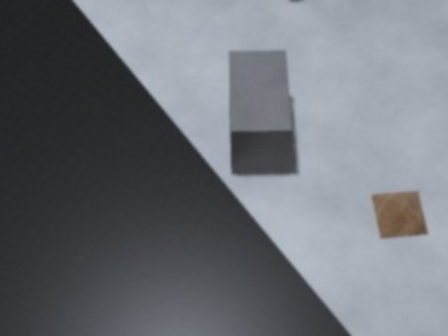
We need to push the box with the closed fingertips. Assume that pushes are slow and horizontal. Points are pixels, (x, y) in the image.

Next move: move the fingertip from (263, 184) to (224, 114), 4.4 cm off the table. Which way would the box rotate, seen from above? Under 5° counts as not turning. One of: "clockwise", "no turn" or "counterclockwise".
clockwise
